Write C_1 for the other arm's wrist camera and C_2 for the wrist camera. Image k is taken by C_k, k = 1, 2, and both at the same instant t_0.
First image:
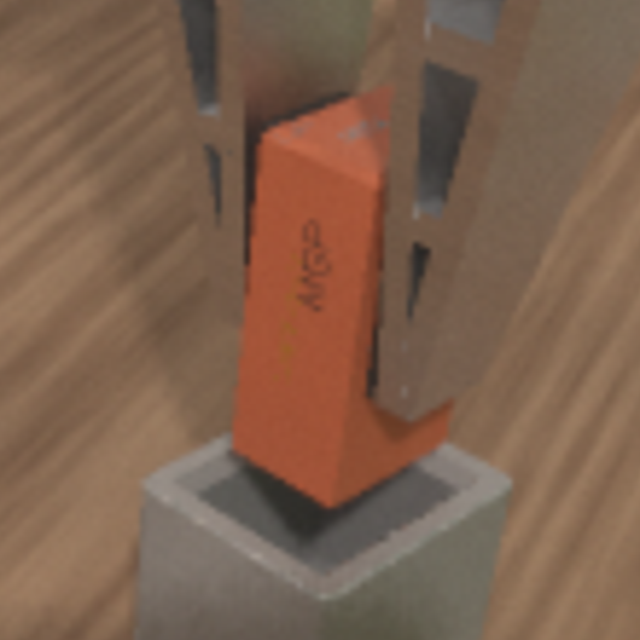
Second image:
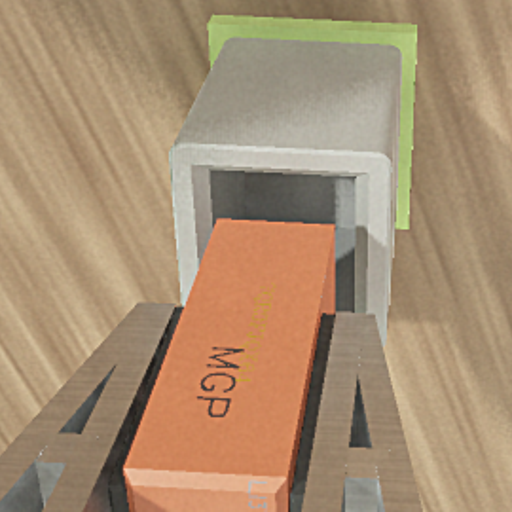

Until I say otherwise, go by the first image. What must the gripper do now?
It's lined up and straight, so guide it straight in.
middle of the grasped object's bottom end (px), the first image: [338, 452]
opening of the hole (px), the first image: [328, 479]
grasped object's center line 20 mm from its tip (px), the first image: [362, 278]
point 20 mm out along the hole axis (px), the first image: [350, 308]
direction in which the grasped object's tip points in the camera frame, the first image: [-0.05, 0.81, 0.59]
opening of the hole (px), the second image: [282, 255]
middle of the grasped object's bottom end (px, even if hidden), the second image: [279, 277]
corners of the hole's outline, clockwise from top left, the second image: [205, 177], [354, 184], [352, 327], [215, 320]
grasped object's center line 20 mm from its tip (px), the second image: [245, 410]
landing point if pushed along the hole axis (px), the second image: [282, 262]
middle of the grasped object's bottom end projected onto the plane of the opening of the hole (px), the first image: [335, 475]
